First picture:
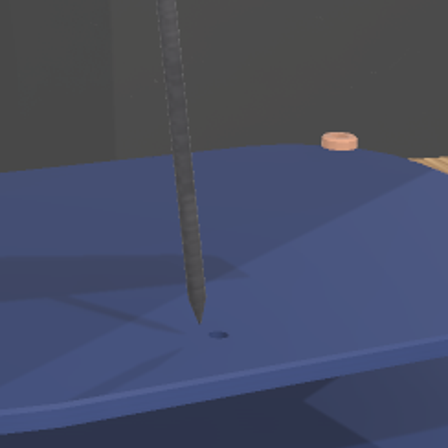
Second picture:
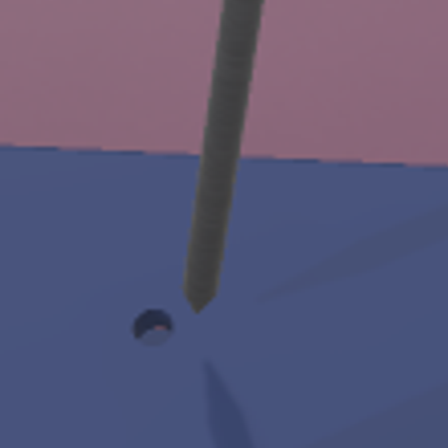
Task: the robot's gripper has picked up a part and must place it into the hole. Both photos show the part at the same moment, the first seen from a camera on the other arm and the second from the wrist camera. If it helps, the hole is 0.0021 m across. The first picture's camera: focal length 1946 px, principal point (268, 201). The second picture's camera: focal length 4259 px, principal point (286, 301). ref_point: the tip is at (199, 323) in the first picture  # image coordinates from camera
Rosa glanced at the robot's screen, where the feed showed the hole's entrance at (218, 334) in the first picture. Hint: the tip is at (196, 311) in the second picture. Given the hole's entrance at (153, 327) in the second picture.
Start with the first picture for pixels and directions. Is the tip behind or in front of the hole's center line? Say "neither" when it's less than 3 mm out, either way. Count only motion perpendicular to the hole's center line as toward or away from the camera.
neither
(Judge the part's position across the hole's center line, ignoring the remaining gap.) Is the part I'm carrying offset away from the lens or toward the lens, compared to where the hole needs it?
It's offset toward the lens.
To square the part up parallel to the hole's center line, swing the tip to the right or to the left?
left
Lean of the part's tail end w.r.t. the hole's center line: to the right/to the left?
left
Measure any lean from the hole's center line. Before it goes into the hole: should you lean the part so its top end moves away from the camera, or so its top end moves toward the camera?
away
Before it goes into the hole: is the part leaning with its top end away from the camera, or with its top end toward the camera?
toward
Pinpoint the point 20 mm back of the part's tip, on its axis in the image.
(180, 136)
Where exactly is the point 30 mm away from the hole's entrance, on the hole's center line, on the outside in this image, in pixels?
(228, 45)
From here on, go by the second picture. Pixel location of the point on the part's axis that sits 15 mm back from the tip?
(216, 176)
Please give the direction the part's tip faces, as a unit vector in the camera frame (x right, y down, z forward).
[-0.08, 0.43, 0.90]
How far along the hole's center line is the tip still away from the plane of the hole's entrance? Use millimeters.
2 mm
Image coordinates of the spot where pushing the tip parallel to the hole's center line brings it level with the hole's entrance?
(199, 325)
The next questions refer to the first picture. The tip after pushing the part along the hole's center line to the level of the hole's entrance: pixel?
(199, 339)
